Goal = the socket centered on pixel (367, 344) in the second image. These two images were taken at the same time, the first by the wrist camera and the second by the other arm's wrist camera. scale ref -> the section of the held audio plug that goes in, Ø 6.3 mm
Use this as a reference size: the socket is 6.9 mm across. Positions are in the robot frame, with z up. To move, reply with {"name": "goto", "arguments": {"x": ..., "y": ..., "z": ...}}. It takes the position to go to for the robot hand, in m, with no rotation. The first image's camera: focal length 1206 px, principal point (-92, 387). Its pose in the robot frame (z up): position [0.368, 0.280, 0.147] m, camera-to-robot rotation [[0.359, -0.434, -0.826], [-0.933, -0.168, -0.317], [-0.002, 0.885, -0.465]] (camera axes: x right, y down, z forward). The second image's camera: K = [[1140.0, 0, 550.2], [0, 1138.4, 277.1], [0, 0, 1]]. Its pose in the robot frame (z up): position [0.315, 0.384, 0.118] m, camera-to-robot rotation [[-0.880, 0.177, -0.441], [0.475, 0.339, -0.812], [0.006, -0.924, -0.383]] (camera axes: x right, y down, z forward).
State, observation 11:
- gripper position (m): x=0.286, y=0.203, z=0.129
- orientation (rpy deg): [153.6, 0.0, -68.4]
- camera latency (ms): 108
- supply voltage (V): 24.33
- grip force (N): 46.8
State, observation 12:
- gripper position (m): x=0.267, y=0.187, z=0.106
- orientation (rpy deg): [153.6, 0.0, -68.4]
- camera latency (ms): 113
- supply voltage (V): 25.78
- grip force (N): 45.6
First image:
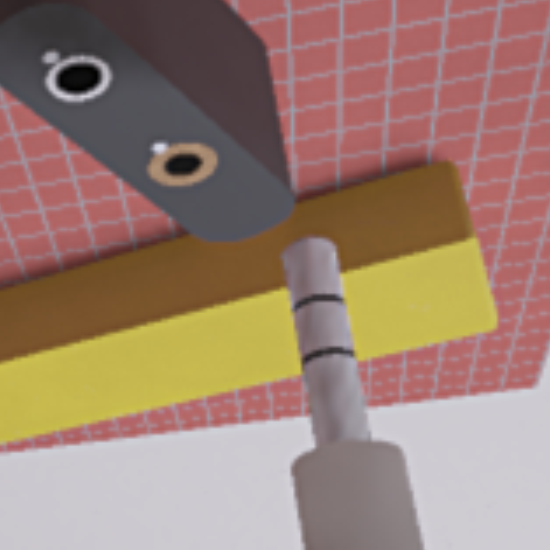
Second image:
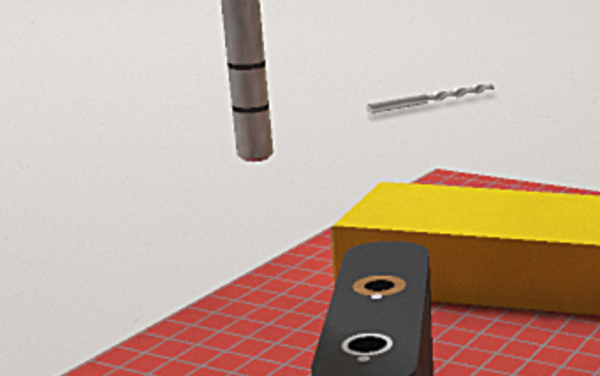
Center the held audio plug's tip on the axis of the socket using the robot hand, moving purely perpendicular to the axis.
{"name": "goto", "arguments": {"x": 0.257, "y": 0.212, "z": 0.106}}

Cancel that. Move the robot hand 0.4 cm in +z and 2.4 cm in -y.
{"name": "goto", "arguments": {"x": 0.267, "y": 0.163, "z": 0.110}}
